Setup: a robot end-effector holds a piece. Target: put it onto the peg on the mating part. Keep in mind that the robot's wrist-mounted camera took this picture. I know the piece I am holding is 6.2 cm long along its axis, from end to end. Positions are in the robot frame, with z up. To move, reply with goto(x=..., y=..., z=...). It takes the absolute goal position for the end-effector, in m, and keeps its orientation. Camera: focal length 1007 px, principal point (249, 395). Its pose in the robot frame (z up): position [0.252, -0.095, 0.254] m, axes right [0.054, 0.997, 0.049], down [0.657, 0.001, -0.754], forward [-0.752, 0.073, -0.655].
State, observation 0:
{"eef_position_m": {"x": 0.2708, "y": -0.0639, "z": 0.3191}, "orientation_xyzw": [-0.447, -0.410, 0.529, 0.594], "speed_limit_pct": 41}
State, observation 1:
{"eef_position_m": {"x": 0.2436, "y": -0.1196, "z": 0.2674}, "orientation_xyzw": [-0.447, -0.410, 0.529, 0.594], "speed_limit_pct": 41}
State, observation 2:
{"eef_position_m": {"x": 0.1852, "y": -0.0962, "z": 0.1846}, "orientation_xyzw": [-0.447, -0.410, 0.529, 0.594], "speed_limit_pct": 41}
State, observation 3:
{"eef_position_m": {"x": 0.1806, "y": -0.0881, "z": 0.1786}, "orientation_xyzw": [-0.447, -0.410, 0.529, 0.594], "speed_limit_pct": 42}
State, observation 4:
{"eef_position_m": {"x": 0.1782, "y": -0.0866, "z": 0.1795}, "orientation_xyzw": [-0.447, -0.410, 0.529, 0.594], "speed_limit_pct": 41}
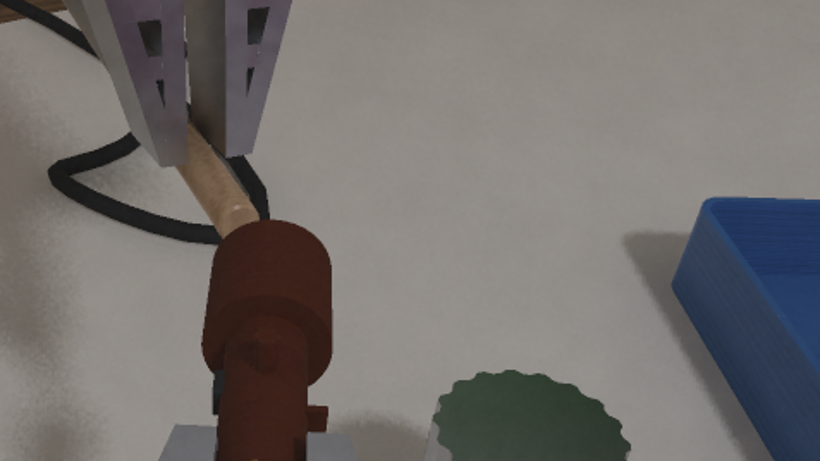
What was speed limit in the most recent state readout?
41%
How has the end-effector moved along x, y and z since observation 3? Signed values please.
{"x": -0.0024, "y": 0.0015, "z": 0.0009}
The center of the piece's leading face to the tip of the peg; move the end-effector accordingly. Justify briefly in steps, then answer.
Now at {"x": 0.1782, "y": -0.0866, "z": 0.1795}
Move by {"x": -0.0139, "y": -0.0033, "z": -0.0019}
x: 0.1782 - 0.0139 = 0.1643
y: -0.0866 - 0.0033 = -0.0899
z: 0.1795 - 0.0019 = 0.1776
So: goto(x=0.1643, y=-0.0899, z=0.1776)
